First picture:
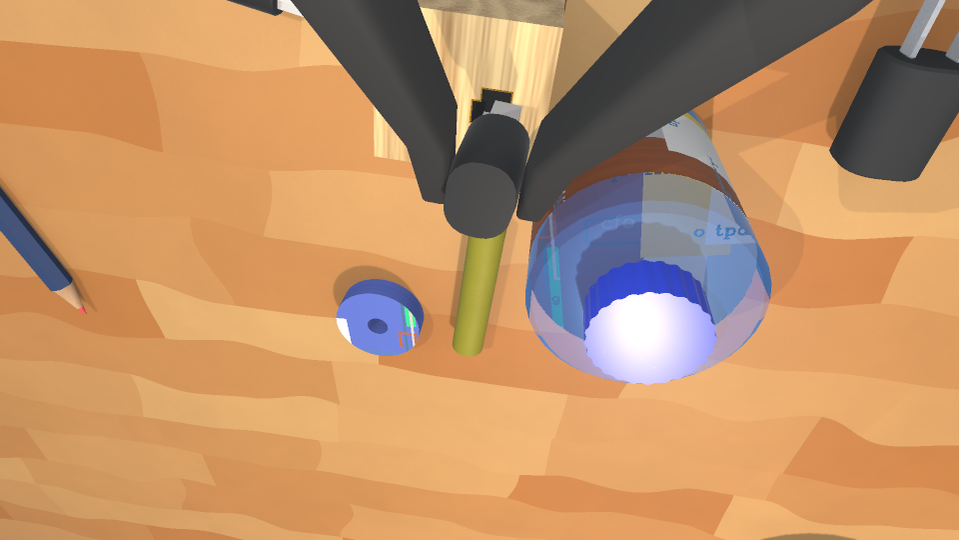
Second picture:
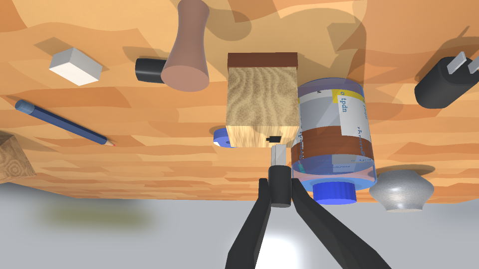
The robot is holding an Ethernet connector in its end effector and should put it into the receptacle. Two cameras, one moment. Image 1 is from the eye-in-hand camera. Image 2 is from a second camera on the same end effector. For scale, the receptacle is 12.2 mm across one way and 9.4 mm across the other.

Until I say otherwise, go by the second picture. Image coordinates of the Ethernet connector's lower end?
[279, 147]
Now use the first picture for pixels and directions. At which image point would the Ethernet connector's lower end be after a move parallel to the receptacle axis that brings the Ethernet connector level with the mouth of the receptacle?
[506, 116]
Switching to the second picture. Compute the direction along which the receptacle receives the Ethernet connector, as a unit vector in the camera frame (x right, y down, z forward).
[0.03, -0.93, 0.37]
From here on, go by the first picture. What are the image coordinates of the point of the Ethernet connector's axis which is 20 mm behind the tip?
[492, 160]
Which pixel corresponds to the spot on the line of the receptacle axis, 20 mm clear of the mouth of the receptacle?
[484, 148]
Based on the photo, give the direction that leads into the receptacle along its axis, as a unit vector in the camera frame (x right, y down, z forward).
[0.13, -0.60, 0.79]
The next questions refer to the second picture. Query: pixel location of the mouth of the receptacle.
[275, 139]
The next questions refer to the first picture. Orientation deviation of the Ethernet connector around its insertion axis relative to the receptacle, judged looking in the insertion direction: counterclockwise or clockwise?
clockwise
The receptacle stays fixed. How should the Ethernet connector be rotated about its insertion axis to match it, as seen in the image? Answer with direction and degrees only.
counterclockwise 3 degrees
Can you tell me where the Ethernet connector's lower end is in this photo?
[504, 125]
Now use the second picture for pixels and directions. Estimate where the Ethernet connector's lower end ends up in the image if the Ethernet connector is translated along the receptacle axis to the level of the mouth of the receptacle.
[279, 139]
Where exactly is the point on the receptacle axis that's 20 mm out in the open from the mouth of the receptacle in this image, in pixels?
[275, 167]
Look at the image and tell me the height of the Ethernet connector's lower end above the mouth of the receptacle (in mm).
5.6
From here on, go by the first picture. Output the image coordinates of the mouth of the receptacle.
[494, 114]
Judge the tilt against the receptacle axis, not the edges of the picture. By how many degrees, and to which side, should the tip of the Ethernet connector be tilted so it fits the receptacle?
2° to the left
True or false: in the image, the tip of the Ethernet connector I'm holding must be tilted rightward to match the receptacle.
False
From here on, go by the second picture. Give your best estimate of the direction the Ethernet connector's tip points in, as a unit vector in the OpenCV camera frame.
[0.06, -0.92, 0.38]
